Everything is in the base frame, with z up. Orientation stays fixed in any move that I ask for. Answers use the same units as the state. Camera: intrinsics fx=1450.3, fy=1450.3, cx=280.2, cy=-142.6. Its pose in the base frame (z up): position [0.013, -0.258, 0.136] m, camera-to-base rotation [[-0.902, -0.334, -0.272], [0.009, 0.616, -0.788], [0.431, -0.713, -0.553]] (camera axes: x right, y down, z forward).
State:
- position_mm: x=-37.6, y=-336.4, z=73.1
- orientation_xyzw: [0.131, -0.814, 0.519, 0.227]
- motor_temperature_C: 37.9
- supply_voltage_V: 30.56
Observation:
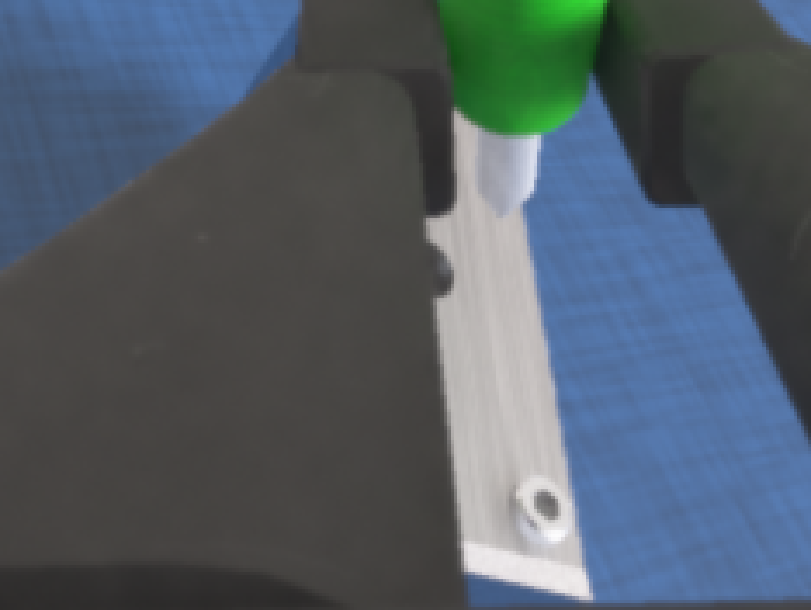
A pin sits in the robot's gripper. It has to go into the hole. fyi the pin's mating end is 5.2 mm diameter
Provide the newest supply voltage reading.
30.56 V

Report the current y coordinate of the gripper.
-336.4 mm

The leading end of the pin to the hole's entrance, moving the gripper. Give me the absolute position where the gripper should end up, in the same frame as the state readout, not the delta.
x=-34.5, y=-336.3, z=63.4
